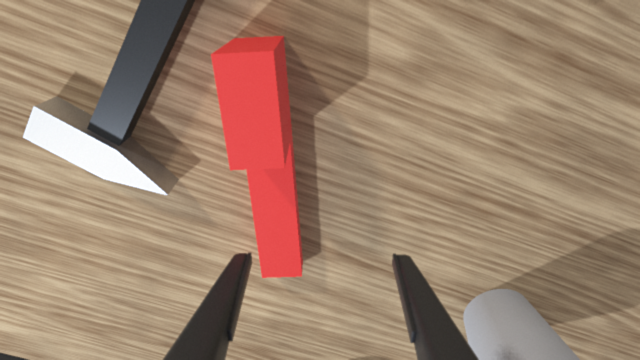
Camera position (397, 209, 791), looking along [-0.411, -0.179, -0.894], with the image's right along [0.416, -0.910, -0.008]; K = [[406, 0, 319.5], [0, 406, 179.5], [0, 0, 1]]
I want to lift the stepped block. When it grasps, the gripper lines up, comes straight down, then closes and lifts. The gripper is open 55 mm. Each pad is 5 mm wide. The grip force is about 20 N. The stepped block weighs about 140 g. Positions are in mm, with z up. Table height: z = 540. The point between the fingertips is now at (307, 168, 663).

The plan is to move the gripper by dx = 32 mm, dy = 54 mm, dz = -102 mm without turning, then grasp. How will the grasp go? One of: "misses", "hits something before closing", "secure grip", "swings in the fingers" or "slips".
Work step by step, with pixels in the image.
Open fingertips: (210, 70) and (308, 71)
Their height above the table: 21 mm
Way in: clear.
The fingers overlap it by 34 mm from their tips.
Width at the pads: 29 mm
Once gripped, the pads press on it head-on.
Weight: about 140 g
Center of mass: (265, 143), 44 mm horizontally from the middle of where it's gripped
The pads can hold that.
Answer: secure grip

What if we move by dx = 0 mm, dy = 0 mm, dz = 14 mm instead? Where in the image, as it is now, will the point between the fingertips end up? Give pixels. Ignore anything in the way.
(321, 281)

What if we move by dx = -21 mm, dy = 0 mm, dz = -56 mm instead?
(306, 221)

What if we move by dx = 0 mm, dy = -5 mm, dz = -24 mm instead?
(331, 228)

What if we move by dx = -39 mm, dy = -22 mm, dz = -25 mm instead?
(328, 299)
